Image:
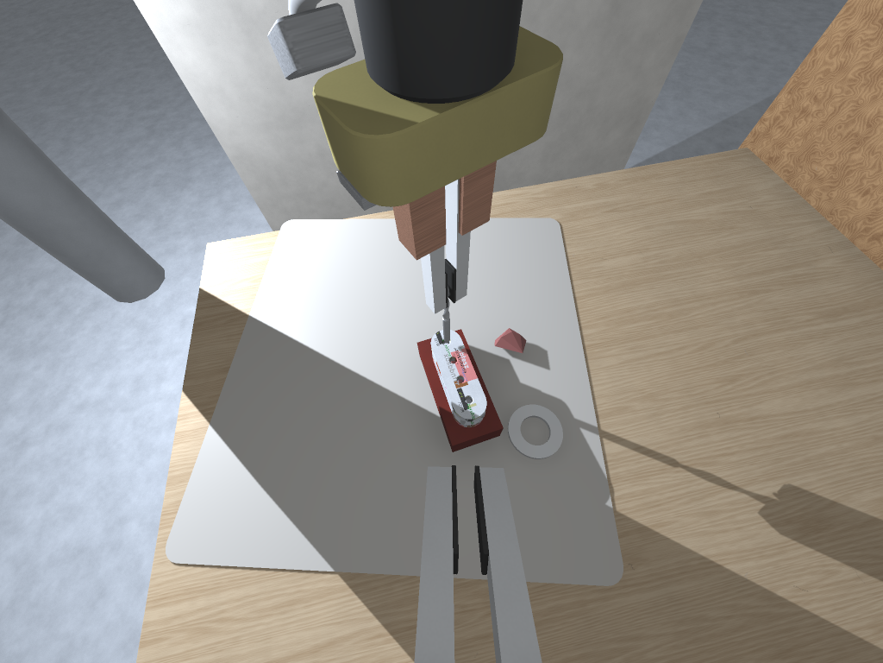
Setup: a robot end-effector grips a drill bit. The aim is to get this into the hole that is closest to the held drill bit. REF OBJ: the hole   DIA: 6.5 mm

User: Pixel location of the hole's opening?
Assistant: (446, 342)
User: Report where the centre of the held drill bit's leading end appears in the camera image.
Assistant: (446, 339)
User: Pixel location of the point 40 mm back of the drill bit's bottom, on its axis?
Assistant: (446, 312)
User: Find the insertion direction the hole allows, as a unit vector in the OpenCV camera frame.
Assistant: [0.04, 0.48, 0.87]
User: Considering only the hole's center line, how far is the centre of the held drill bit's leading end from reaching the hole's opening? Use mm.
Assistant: 6.4 mm
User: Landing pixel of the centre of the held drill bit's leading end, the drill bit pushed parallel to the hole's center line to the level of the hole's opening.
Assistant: (447, 342)
